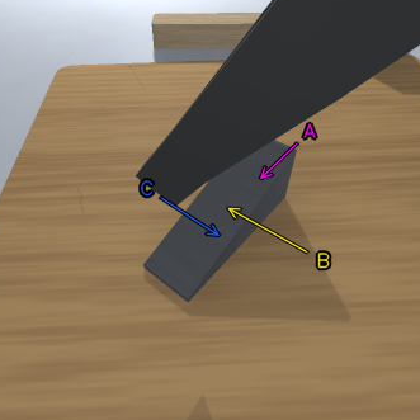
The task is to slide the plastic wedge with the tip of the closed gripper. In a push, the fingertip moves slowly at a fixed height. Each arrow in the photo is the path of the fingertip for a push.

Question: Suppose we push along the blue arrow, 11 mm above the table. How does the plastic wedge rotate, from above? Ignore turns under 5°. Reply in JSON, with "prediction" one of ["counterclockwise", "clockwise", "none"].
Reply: {"prediction": "counterclockwise"}
